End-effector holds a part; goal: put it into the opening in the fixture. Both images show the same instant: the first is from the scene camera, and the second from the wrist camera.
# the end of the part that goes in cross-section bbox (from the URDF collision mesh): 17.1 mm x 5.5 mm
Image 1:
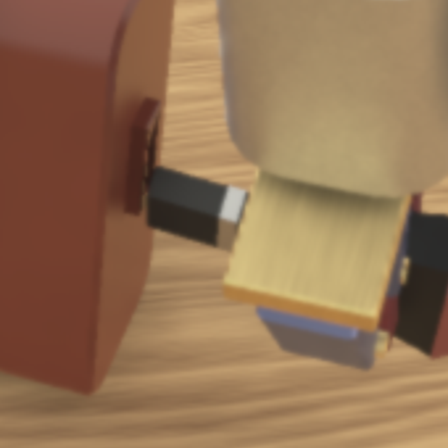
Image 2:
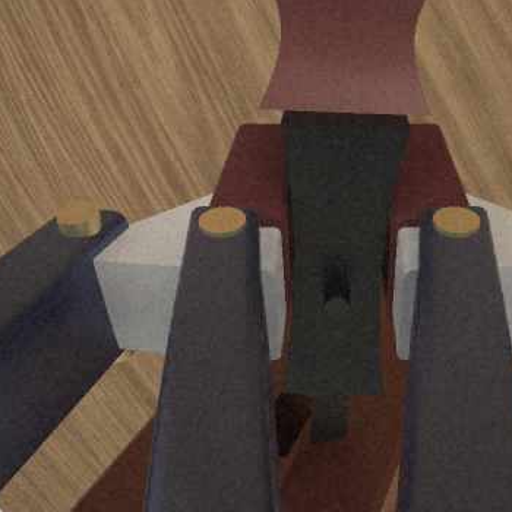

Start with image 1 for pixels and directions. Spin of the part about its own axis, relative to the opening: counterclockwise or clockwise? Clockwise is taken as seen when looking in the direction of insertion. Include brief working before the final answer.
Across its tip, its midline runs from (146, 210) to (154, 187)
Matched to the opening, that would run from (146, 207) to (154, 190)
So it's rolled about 20° counterclockwise
Answer: counterclockwise
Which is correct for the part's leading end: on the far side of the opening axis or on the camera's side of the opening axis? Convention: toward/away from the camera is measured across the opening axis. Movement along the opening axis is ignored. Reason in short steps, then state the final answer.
Image 1: tip at (150, 199), opening at (151, 159)
Image 2: tip at (329, 410), opening at (283, 423)
Let g be the gap along the axis, d the offset away from image 1's camera, and s the offset downward in image 1
s ≈ 7.4 mm
In image 1 it looks 1.6 mm out along the axis: 0.98 g + 0.17 d = 1.6
In image 2 it looks 1.7 mm out along the axis: 0.62 g + 0.73 d + 0.29 s = 1.7
Solving: g = 2.0 mm, d = -2.3 mm
Answer: camera's side
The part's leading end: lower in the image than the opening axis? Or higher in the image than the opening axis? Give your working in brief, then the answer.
Tip at (150, 199), opening at (151, 159)
Gap along the axis ≈ 2.0 mm
Pushed straight in, it lands at (140, 196)
Its miss has a component of 38.9 px down in the image
Scale that way ≈ 5.24 px/mm
Offset = 38.9 / 5.24 = 7.4 mm
Answer: lower
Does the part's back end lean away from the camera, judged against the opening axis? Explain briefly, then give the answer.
If it were straight, the part would be seen about 80° from end-on
It's seen about 82° from end-on
Its back end leans 82 - 80 = 2° away from the camera, so its tip points towards the camera
Answer: yes
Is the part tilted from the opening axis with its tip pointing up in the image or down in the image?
up
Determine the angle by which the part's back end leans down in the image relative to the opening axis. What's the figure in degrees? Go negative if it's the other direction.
+3
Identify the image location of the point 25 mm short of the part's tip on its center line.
(279, 237)
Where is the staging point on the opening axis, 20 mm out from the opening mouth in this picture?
(254, 183)
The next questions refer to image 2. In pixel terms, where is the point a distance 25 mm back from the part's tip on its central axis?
(334, 294)
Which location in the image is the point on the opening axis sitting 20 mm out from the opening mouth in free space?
(277, 341)
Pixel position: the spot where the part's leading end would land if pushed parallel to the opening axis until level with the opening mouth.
(329, 417)
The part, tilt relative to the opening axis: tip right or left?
left
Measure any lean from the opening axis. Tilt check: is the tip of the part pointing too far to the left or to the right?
left
